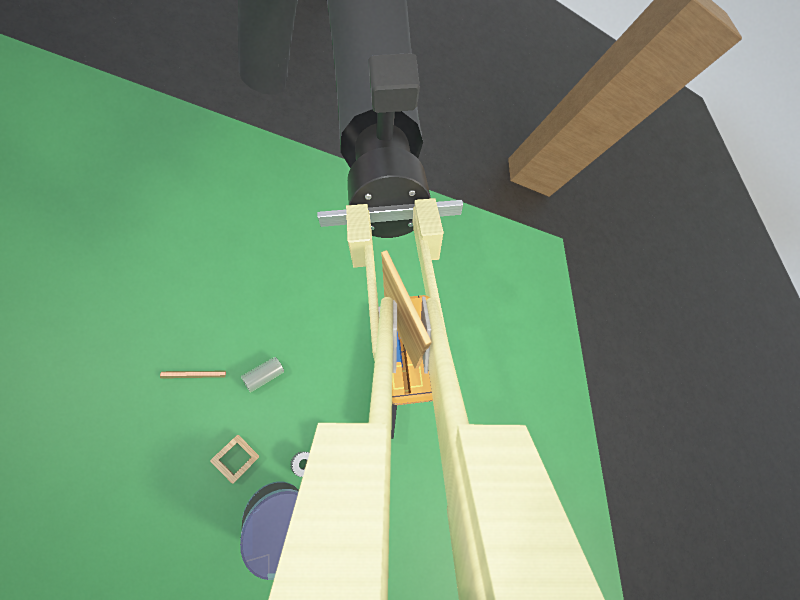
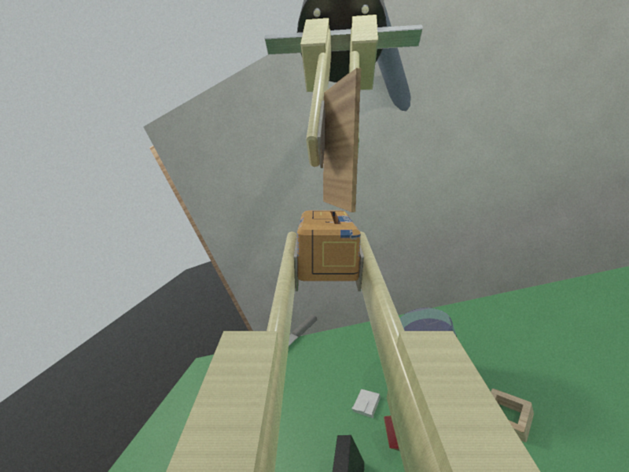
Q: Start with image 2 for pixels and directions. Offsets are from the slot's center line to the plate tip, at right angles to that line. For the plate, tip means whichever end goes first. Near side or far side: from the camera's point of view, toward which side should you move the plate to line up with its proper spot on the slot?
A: Far side

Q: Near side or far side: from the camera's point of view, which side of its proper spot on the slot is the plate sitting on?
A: Near side

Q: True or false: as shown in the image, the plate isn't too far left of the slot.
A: True
